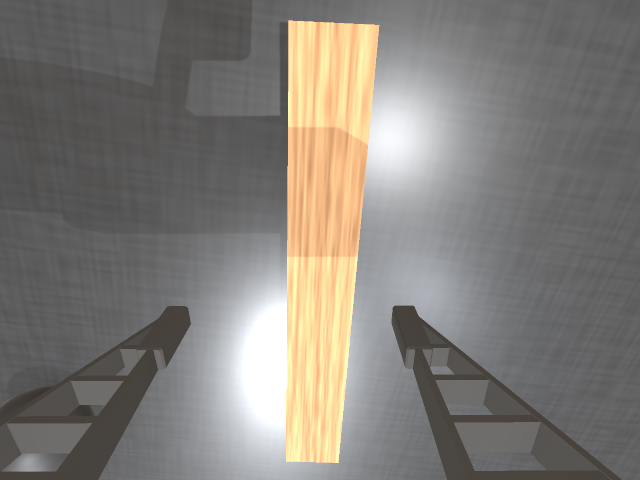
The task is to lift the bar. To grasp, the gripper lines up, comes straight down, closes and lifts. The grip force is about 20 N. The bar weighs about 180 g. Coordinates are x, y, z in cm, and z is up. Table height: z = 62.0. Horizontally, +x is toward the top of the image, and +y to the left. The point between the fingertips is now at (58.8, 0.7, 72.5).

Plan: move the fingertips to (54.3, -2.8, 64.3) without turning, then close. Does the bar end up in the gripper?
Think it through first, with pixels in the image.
Open fingertips: (310, 298) and (420, 298)
Their height above the table: 2.3 cm
Way in: a finger hits the bar at (308, 299).
Answer: No

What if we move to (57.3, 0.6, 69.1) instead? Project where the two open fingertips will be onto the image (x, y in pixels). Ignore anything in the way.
(226, 297) and (378, 297)

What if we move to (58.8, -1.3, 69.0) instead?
(267, 266) and (424, 265)

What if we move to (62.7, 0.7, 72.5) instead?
(169, 196) and (403, 195)

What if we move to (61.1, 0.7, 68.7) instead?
(214, 211) and (378, 210)

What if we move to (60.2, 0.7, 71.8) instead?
(190, 268) and (391, 267)

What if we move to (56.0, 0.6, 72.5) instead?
(206, 381) and (390, 381)
